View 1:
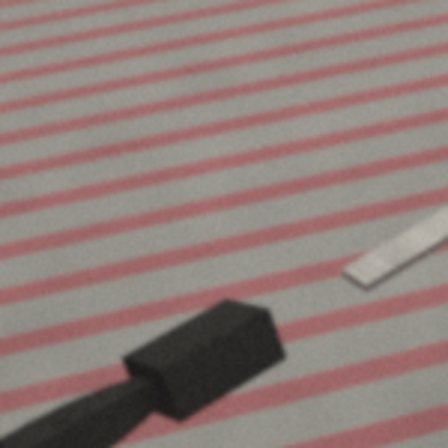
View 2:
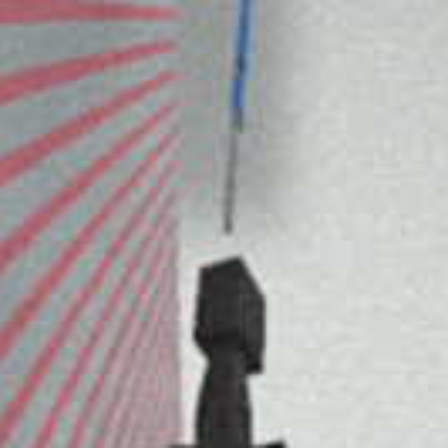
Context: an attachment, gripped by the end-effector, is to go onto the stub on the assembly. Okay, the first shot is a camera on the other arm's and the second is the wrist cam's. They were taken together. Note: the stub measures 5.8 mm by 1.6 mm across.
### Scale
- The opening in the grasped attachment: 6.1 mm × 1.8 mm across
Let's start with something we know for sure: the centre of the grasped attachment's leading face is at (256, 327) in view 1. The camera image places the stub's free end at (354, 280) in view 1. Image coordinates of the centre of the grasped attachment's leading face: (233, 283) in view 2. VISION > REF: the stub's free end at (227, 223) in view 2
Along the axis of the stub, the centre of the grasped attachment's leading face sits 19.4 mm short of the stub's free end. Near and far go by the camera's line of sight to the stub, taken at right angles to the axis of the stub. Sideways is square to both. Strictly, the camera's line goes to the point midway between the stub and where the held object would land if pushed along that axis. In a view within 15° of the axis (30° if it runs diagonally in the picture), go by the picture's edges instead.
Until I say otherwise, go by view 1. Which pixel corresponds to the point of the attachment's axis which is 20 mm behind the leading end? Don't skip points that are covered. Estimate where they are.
(145, 392)
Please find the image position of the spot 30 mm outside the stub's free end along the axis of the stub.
(201, 371)
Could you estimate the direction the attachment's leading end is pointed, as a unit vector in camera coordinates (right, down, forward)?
[0.76, -0.40, 0.51]
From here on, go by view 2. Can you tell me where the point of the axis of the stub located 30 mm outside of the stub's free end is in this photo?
(220, 322)
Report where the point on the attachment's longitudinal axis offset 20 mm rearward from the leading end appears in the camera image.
(228, 358)
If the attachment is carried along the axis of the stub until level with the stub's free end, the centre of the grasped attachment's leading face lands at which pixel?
(237, 222)
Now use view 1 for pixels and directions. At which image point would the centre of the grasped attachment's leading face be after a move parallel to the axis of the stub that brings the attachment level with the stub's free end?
(352, 270)
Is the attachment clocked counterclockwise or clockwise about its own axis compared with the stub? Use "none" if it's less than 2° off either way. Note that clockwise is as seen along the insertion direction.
counterclockwise
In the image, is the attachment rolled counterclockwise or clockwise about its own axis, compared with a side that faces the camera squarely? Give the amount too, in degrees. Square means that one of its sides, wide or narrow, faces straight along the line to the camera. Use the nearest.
22° clockwise
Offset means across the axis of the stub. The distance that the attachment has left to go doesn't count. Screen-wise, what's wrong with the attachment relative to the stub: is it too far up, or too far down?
It's too far up on the screen.
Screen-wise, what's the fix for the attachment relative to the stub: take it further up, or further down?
Take it further down on the screen.
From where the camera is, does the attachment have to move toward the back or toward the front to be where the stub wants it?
back
